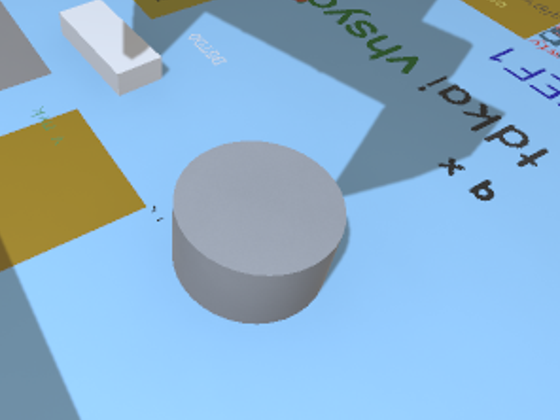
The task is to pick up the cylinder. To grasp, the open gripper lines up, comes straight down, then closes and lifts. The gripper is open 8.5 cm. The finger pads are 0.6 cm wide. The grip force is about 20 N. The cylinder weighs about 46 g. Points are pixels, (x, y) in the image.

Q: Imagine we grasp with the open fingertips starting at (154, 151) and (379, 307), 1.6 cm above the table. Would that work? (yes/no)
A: yes
